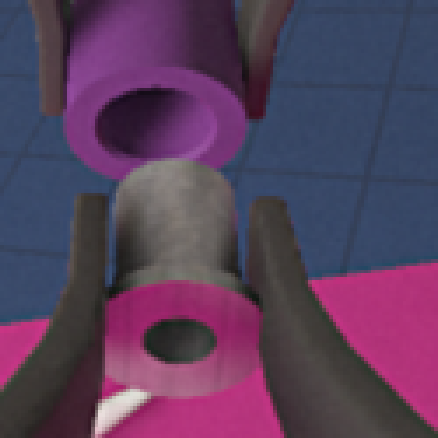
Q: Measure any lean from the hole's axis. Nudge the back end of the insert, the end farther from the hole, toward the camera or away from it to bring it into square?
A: Away from it
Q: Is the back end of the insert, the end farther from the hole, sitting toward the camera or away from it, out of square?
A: Toward the camera
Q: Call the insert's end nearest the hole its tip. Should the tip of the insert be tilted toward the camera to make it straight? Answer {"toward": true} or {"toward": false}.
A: {"toward": true}
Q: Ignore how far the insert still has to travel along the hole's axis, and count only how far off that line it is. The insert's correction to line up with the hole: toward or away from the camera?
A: Away
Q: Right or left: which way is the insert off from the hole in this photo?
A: It's off to the right.
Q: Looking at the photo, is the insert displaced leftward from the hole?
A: No
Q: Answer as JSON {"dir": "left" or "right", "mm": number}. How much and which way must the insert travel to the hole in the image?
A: {"dir": "left", "mm": 2}
